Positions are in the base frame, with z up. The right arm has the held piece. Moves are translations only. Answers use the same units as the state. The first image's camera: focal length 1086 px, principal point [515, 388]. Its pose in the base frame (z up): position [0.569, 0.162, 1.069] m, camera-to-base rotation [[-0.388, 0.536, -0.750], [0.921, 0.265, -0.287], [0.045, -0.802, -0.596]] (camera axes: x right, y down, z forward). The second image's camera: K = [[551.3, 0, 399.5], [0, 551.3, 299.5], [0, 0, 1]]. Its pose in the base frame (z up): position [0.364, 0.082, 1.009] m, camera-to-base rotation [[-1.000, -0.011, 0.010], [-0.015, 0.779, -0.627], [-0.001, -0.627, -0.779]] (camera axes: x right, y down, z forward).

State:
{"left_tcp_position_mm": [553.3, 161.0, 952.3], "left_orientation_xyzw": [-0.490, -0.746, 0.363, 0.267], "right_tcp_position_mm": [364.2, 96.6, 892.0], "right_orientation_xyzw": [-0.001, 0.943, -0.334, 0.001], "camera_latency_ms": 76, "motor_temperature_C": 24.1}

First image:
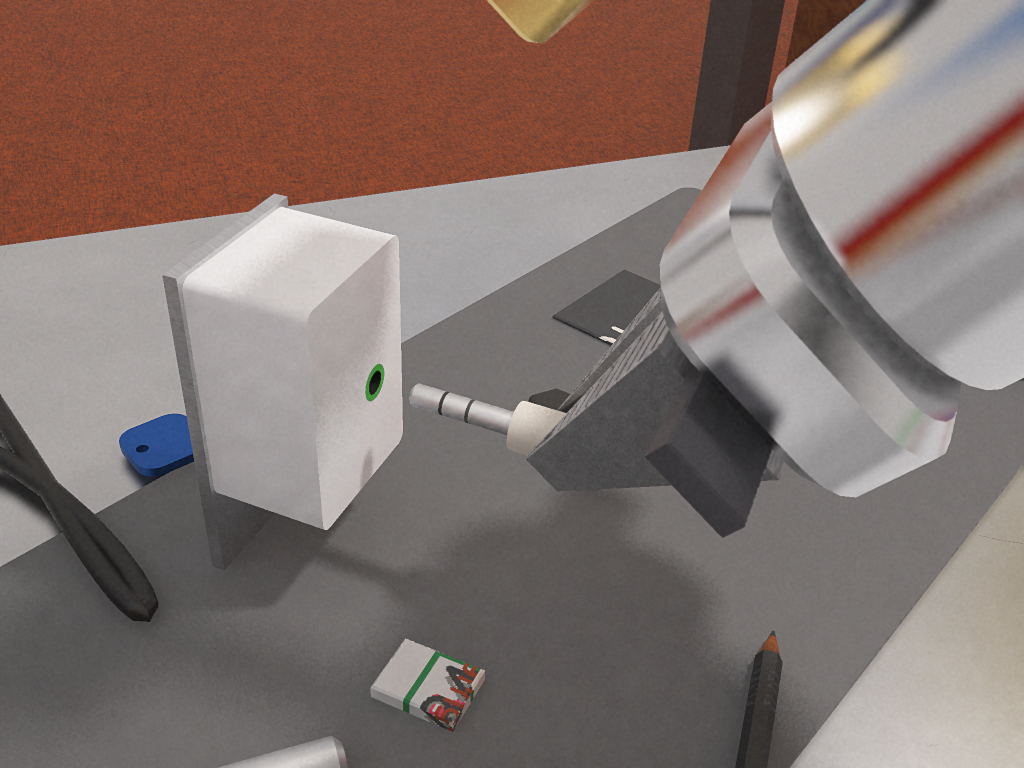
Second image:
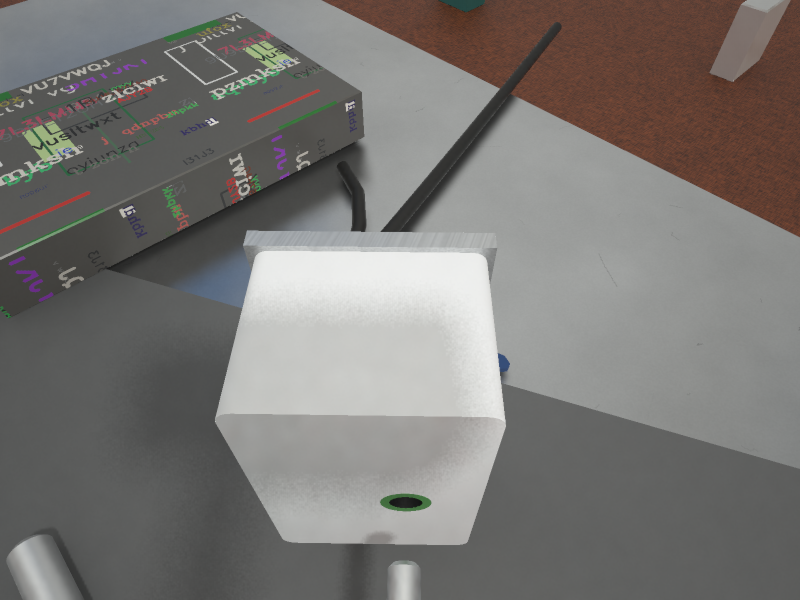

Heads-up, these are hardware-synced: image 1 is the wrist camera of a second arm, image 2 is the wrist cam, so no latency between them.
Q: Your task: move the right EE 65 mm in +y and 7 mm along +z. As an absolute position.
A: [364.2, 161.6, 899.0]
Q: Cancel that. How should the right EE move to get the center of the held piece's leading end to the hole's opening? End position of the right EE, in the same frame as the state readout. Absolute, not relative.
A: [364.0, 85.0, 891.9]
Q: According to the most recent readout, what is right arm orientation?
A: [-0.001, 0.943, -0.334, 0.001]
